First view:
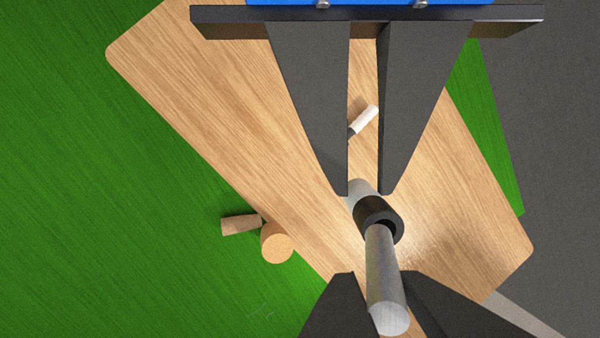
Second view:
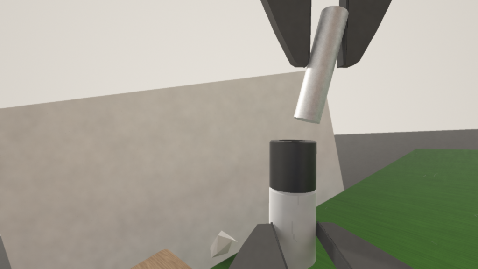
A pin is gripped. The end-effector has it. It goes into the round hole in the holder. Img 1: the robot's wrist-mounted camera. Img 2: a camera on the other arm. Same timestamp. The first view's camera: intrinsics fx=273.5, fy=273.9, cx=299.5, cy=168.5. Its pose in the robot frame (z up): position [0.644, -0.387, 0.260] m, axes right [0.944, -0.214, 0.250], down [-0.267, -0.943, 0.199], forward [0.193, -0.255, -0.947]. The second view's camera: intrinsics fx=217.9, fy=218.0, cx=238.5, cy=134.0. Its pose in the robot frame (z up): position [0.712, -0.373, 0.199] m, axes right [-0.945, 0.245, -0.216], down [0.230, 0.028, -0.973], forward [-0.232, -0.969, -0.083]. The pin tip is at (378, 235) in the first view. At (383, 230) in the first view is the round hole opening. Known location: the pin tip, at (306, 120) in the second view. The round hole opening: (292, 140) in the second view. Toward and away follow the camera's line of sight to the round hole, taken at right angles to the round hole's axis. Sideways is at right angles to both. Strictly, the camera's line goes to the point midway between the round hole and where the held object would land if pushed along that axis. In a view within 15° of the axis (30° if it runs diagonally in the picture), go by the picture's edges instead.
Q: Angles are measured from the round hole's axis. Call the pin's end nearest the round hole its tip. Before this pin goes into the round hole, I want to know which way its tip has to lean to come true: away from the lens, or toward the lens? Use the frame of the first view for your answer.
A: Toward the lens
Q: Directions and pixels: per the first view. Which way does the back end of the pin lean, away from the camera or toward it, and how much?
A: Toward the camera, 8 degrees.
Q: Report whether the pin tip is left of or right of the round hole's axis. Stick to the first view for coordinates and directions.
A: Left
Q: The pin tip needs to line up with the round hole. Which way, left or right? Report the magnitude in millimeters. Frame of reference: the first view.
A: Right, 2 mm
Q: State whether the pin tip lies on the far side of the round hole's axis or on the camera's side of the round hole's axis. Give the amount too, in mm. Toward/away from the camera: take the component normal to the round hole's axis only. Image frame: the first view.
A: Camera's side, 3 mm
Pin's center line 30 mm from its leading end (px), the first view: (386, 309)
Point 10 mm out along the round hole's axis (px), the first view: (395, 247)
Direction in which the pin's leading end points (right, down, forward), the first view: [0.21, -0.24, 0.95]
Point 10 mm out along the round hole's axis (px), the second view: (292, 107)
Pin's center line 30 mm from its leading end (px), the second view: (332, 21)
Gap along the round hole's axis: 6 mm
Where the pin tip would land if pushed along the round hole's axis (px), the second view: (306, 140)
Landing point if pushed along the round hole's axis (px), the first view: (372, 226)
